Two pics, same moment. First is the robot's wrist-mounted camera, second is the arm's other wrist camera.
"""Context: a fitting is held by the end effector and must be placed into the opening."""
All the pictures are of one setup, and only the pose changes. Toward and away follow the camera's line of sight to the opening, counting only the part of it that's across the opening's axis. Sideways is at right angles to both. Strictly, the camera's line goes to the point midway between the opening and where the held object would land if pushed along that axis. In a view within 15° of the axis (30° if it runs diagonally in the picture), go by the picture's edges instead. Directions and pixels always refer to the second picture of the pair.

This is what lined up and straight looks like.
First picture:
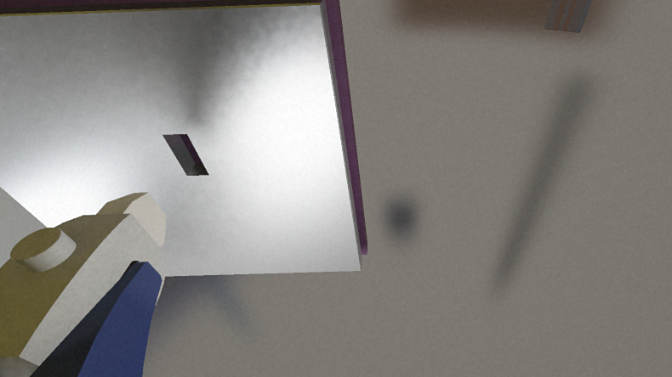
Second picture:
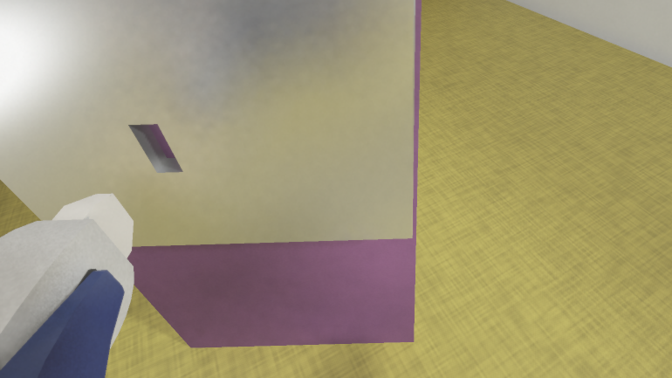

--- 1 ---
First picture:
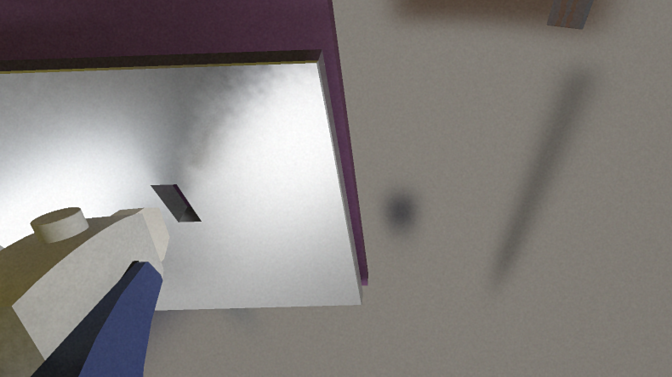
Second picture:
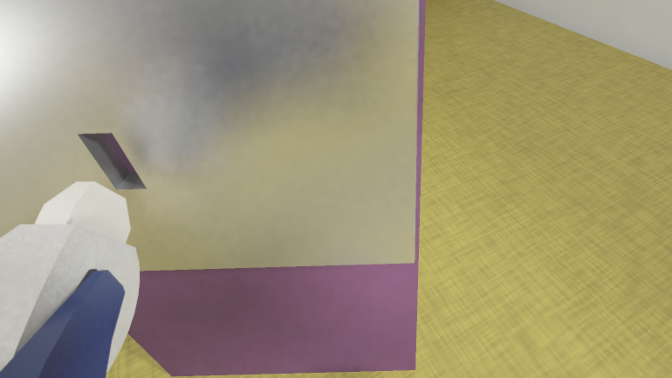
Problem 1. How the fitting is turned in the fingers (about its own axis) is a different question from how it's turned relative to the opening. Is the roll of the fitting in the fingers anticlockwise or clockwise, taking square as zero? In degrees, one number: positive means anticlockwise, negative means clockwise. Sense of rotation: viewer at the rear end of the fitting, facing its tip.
2
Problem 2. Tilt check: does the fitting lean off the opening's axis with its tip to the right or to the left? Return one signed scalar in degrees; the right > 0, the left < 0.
-15
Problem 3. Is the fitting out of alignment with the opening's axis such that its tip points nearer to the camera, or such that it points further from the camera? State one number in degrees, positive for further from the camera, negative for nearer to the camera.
-16
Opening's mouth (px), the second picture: [114, 163]
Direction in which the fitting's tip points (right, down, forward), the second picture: [0.01, -0.88, 0.48]
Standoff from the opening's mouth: 8 mm

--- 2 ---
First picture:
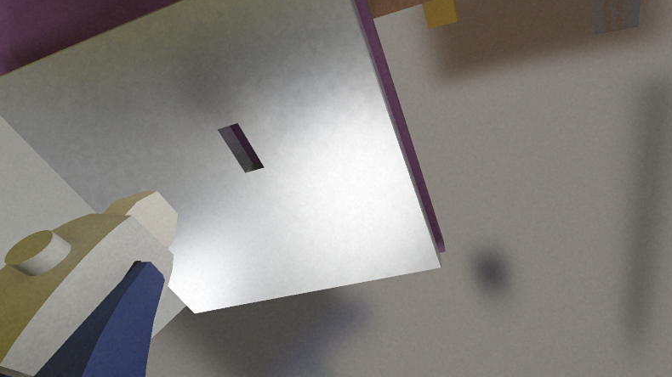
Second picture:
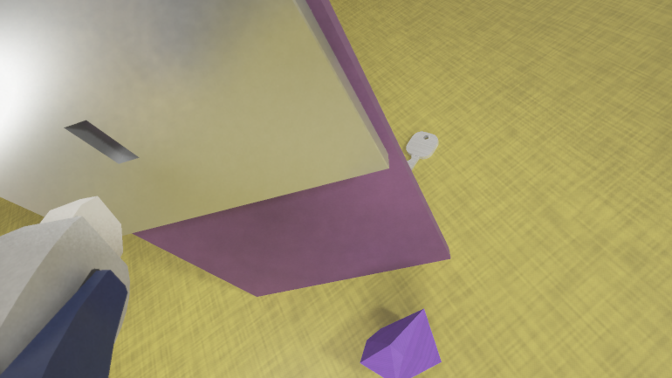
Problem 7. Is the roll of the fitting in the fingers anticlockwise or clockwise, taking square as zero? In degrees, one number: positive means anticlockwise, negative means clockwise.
4
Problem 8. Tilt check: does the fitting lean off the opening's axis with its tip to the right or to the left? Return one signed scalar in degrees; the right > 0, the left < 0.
5
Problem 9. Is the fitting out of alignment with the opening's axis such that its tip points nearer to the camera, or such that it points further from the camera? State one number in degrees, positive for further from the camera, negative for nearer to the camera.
13
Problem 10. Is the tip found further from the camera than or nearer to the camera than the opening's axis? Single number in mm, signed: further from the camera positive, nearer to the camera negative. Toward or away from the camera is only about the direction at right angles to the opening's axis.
-10
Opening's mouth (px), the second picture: [103, 143]
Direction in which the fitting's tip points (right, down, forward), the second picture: [-0.16, -0.60, 0.79]
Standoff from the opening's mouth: 26 mm
